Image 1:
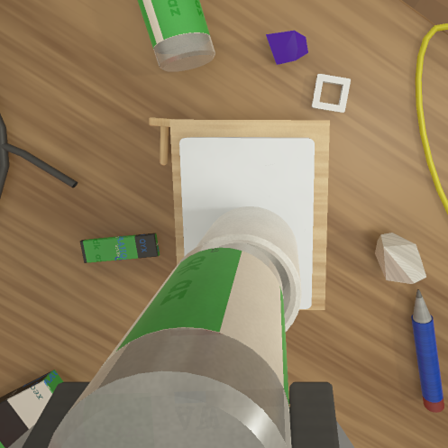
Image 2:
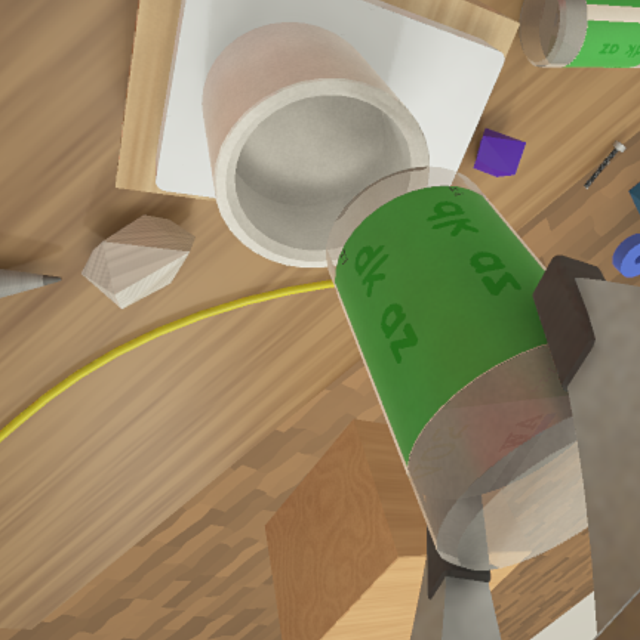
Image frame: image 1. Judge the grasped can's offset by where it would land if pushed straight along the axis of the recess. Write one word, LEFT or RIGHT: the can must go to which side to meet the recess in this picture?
RIGHT
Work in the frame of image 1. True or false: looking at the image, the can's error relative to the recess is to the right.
False
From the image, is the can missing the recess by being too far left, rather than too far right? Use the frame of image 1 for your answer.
Yes
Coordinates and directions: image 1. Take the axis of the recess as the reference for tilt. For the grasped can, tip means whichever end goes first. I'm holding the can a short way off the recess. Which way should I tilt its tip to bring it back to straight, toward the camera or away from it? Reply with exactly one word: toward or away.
toward
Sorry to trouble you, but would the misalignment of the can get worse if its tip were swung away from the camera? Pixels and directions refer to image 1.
Yes
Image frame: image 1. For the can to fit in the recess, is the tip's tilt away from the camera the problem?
Yes
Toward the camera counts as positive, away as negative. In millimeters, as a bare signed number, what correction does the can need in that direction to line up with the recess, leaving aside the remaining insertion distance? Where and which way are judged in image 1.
-11
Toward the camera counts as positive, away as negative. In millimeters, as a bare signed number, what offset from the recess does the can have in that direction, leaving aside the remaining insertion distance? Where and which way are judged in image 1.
11
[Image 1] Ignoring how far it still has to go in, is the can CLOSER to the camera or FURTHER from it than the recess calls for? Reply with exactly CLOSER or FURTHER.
CLOSER
